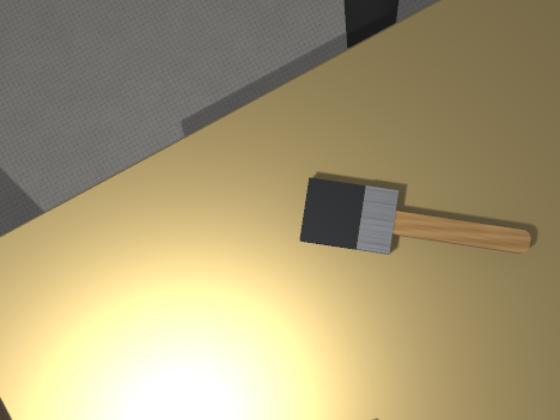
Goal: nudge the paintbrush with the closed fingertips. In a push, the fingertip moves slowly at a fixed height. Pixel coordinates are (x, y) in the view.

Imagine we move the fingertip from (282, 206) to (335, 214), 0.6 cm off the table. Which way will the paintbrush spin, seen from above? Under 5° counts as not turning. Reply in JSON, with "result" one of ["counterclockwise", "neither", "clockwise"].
{"result": "neither"}
